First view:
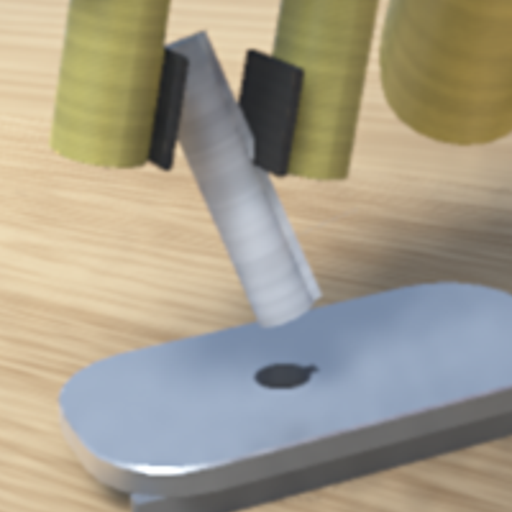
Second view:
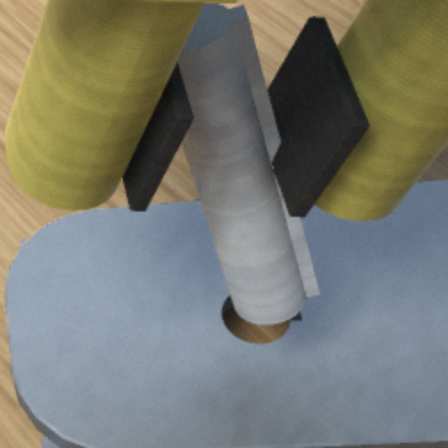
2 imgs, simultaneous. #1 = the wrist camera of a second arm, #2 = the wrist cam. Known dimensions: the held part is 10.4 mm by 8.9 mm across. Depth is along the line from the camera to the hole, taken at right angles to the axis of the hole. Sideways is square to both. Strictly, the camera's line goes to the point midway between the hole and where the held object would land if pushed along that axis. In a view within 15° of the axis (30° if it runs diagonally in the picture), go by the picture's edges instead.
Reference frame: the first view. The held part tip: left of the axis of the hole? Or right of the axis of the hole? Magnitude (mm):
right, 1.1 mm
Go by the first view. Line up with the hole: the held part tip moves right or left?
left
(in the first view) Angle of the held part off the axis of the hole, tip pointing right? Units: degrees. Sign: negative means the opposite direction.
+20
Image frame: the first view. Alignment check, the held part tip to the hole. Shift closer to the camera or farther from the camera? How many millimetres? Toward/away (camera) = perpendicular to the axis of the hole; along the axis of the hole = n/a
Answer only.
farther, 5.0 mm
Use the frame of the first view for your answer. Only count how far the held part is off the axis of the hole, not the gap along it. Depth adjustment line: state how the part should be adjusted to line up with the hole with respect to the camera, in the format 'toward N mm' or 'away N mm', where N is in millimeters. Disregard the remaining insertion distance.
away 5.0 mm
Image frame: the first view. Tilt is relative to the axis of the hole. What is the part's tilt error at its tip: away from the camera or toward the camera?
The tip is off by 7° toward the camera.
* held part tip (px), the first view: (286,312)
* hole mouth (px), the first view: (282,376)
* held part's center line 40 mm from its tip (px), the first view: (180,73)
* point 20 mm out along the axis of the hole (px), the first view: (276,259)
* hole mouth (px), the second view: (255,315)
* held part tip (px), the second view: (269,298)
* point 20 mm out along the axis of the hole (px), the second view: (277,237)
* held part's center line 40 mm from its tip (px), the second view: (198,58)
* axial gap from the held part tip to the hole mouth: 13.2 mm
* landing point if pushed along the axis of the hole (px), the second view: (255,347)
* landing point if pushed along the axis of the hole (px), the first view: (290,390)
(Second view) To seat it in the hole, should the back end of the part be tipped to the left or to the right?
right
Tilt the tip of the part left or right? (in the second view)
Left
